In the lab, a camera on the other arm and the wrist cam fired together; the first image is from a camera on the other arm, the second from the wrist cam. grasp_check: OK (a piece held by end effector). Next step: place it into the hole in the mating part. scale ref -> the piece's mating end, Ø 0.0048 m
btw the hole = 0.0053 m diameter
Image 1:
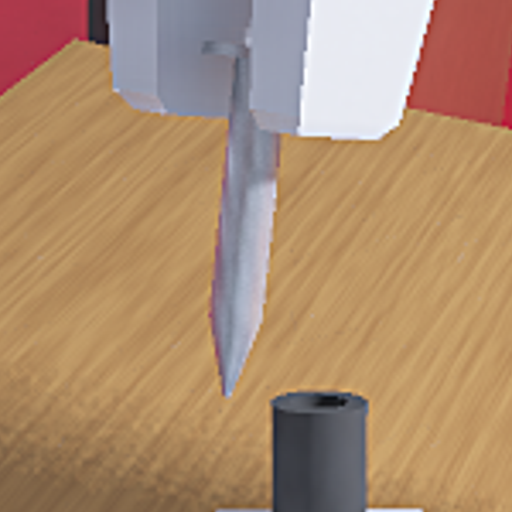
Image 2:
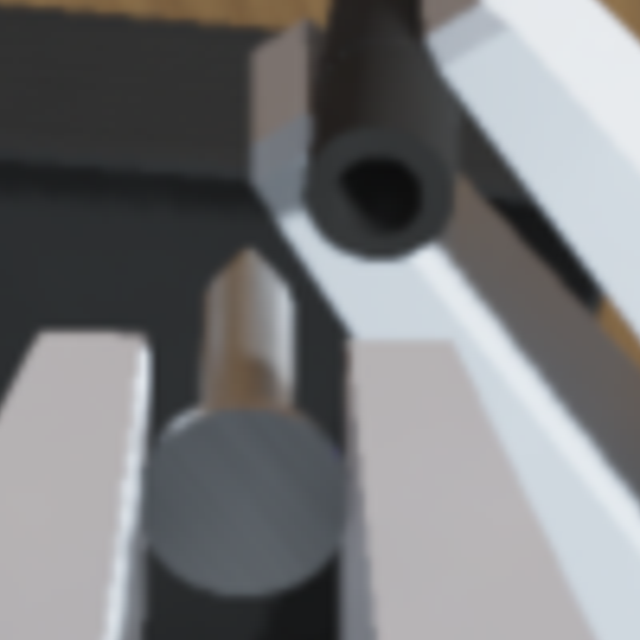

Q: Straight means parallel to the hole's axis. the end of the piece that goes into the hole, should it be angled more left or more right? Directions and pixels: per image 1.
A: right
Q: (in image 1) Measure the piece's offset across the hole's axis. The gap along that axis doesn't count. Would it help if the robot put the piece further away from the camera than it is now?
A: No
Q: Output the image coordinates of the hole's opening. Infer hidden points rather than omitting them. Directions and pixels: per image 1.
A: (319, 401)
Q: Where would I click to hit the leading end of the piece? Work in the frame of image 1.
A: (226, 396)
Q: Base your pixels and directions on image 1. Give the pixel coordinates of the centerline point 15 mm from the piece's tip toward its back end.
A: (244, 232)
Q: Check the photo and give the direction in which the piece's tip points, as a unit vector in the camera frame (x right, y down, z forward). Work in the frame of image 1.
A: [-0.12, 0.95, 0.30]
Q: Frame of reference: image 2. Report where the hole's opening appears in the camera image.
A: (378, 195)
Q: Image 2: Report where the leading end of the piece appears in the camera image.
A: (248, 253)
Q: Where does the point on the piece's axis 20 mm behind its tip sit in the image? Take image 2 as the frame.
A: (245, 405)
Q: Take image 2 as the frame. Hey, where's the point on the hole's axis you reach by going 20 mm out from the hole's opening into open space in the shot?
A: (361, 375)
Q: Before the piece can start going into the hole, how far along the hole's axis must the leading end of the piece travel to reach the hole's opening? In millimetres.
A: 0.2 mm
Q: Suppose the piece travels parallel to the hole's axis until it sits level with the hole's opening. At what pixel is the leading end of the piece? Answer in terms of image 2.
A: (248, 252)
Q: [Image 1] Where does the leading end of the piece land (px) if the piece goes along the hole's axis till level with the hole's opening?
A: (226, 398)
